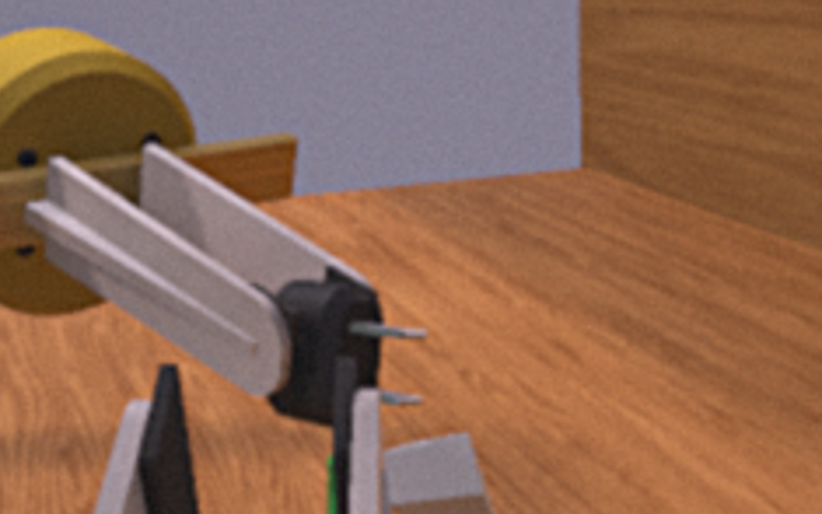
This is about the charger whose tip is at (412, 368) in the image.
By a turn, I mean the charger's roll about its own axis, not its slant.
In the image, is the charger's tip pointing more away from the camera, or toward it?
toward

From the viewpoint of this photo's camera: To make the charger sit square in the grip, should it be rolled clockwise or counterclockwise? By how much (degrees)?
counterclockwise, 13°
